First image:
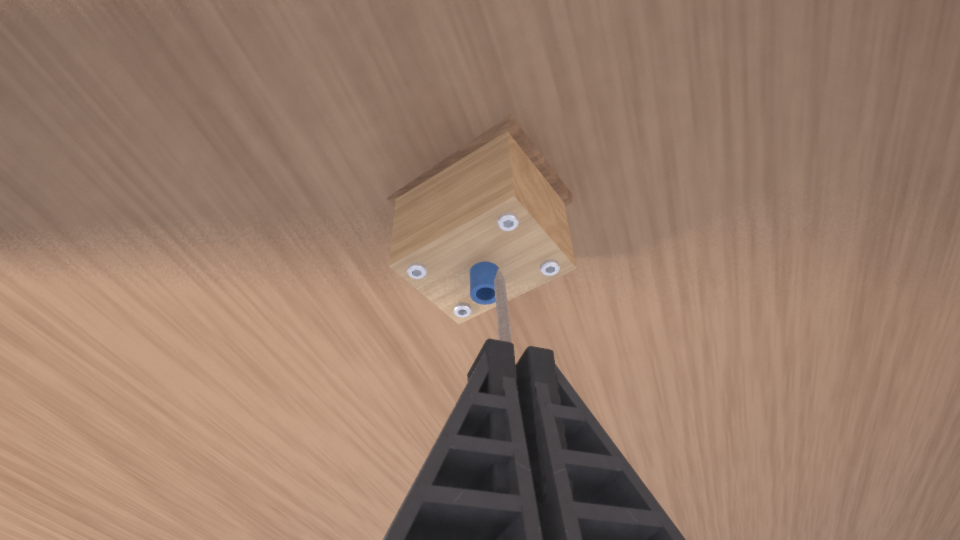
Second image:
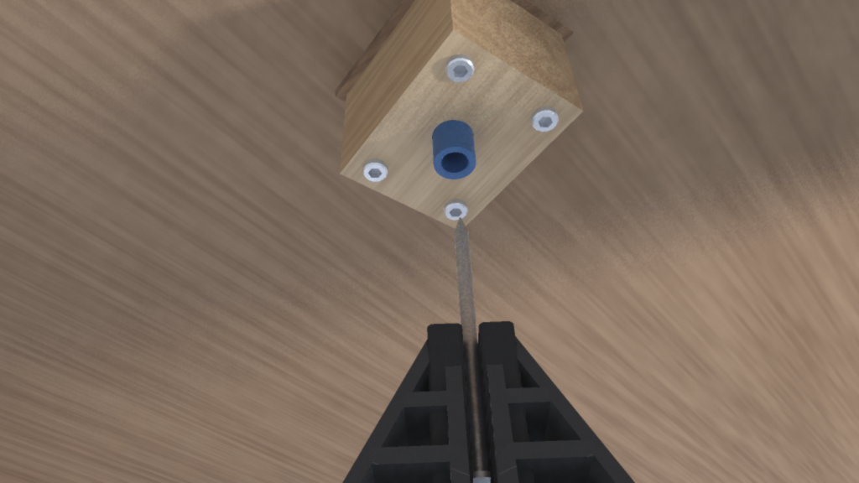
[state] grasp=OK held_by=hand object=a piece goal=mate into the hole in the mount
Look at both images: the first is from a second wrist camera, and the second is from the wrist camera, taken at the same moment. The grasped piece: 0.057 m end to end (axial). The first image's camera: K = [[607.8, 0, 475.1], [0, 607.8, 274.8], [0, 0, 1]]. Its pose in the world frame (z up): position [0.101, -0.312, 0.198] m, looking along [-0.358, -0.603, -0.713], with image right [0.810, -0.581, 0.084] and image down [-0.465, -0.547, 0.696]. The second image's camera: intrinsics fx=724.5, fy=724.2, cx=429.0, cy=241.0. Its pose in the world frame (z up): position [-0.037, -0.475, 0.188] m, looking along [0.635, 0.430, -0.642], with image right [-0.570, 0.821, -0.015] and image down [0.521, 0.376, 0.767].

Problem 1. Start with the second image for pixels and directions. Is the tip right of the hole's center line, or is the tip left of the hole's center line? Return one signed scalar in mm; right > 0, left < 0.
0.2
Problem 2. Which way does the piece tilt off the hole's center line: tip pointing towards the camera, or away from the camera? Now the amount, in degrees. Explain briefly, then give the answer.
If it were straight, the piece would be seen about 45° from end-on
It's seen about 47° from end-on
Its rear end leans 47 - 45 = 2° away from the camera, so its tip points towards the camera
Final answer: towards, 2°
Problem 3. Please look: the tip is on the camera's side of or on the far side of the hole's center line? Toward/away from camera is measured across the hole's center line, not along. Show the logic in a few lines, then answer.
The second image: tip at (460, 217), hole at (454, 163)
The first image: tip at (498, 269), hole at (485, 294)
Let g be the gap along the axis, d the offset away from the second image's camera, and s the offset to the right in the second image
s ≈ 0.2 mm
In the second image it looks 11.2 mm out along the axis: 0.65 g + 0.76 d = 11.2
In the first image it looks -6.2 mm out along the axis: 0.75 g - 0.63 d - 0.2 s = -6.2
Solving: g = 2.4 mm, d = 12.7 mm
Final answer: far side
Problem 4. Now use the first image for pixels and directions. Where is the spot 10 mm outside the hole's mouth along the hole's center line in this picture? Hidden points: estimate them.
(487, 323)
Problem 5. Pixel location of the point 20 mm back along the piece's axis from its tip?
(504, 329)
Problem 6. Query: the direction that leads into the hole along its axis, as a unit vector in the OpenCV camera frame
[-0.03, -0.73, 0.69]
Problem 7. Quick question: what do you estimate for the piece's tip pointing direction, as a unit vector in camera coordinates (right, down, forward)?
[-0.04, -0.70, 0.72]
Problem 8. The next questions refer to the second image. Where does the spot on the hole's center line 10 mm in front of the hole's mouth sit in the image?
(457, 198)
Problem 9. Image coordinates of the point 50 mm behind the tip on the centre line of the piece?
(477, 444)
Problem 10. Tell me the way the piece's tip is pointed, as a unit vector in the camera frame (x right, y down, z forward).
[-0.03, -0.76, 0.65]
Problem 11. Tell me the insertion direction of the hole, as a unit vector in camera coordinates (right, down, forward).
[-0.03, -0.73, 0.69]
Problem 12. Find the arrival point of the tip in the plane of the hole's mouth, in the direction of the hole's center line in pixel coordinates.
(459, 209)
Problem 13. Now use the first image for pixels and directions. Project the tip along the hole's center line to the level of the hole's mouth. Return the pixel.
(498, 262)
